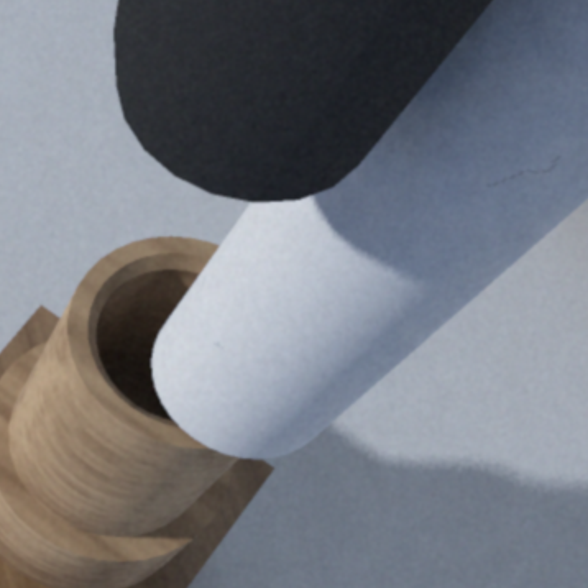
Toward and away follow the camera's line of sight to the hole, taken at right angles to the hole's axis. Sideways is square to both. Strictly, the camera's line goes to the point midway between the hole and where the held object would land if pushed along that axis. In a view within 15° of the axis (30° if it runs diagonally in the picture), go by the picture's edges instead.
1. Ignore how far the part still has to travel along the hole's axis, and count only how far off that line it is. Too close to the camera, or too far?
Too close.

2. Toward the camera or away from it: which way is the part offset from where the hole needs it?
Toward

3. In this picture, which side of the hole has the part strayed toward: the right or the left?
It has strayed toward the right.

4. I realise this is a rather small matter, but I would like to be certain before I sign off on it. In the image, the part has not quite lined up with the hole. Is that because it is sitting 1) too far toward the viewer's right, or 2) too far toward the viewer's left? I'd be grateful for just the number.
1
